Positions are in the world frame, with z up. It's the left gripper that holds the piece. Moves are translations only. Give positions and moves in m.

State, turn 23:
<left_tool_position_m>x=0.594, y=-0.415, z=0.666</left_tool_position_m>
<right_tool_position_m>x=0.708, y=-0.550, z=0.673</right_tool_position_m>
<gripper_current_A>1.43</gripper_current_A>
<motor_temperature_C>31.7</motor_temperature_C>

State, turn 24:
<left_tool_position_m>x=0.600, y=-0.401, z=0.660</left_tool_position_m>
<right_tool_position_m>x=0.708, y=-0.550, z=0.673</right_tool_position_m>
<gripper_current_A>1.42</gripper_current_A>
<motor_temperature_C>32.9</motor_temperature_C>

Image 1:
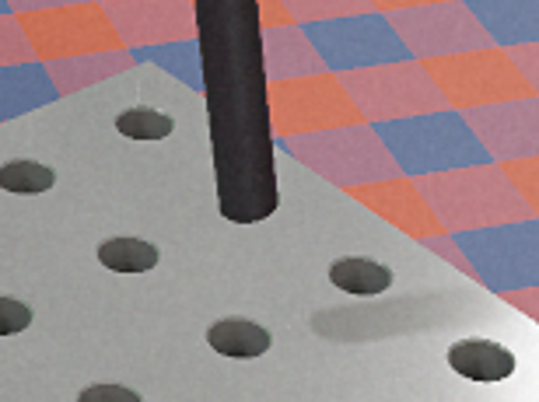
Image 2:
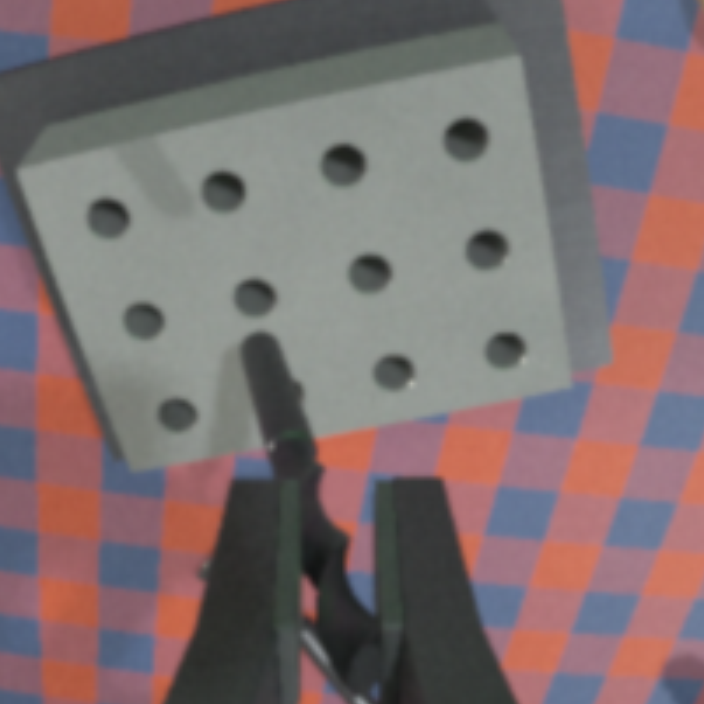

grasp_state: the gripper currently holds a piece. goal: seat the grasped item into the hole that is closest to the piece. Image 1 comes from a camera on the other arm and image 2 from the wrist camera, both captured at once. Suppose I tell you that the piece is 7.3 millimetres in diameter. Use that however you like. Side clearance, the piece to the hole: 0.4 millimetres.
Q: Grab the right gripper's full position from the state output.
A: x=0.708, y=-0.550, z=0.673
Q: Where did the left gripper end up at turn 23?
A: x=0.594, y=-0.415, z=0.666
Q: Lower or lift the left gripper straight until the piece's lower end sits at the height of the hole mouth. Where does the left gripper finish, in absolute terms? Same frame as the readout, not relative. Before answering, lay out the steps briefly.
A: Now at x=0.600, y=-0.401, z=0.660
Move by x=0.000, y=0.000, z=-0.018
x: 0.600 + 0.000 = 0.600
y: -0.401 + 0.000 = -0.401
z: 0.660 - 0.018 = 0.642
Answer: x=0.600, y=-0.401, z=0.642
